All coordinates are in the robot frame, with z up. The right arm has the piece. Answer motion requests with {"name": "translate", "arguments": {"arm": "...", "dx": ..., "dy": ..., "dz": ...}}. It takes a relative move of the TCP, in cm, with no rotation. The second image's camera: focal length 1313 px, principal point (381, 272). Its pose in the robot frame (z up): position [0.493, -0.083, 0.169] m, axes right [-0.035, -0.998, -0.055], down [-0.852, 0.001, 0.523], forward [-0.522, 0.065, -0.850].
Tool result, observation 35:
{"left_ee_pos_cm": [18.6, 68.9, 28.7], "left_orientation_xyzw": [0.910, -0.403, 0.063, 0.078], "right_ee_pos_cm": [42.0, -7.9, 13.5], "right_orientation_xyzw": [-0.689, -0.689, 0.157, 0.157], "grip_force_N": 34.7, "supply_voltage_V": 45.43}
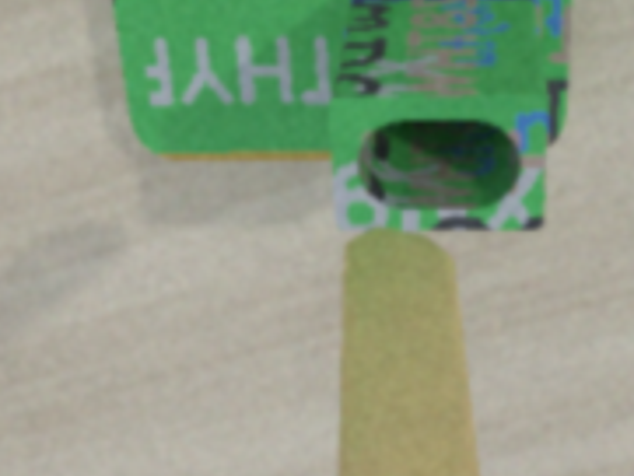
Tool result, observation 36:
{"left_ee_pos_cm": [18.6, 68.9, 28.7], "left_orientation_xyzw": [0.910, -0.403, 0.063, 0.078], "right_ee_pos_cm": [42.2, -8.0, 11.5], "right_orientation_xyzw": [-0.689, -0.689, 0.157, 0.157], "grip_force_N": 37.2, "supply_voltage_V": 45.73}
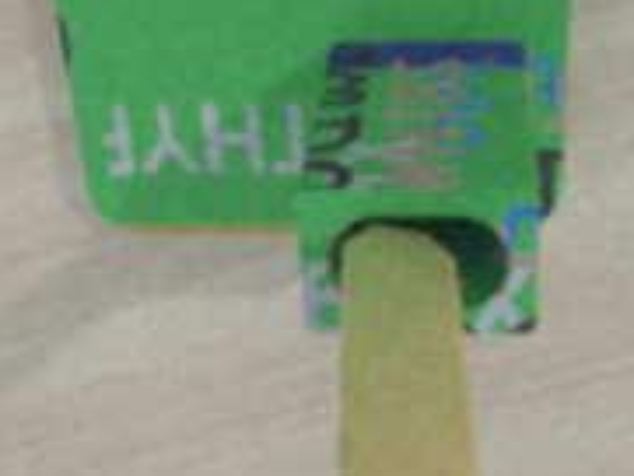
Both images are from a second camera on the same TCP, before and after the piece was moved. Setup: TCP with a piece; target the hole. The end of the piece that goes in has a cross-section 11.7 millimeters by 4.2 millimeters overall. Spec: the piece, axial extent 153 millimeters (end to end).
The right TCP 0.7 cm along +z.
{"name": "translate", "arguments": {"arm": "right", "dx": 0.0, "dy": 0.0, "dz": 0.7}}
